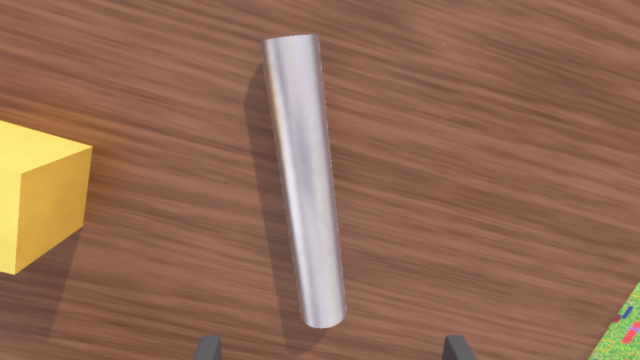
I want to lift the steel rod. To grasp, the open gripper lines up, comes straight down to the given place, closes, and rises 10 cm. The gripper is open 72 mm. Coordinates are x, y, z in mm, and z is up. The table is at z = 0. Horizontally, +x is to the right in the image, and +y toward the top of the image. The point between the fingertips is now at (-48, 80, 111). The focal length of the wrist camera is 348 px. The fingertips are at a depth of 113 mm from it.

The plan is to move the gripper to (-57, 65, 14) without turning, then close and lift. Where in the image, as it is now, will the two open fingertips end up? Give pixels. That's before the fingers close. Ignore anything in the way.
(246, 244) and (365, 246)

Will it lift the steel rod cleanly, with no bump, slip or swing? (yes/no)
no

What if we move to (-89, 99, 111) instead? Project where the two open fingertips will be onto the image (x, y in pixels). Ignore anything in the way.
(77, 302) and (316, 303)

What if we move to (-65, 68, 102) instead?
(181, 357) and (382, 356)

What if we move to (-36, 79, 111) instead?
(256, 351) and (475, 350)

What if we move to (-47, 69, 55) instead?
(253, 277) and (400, 278)
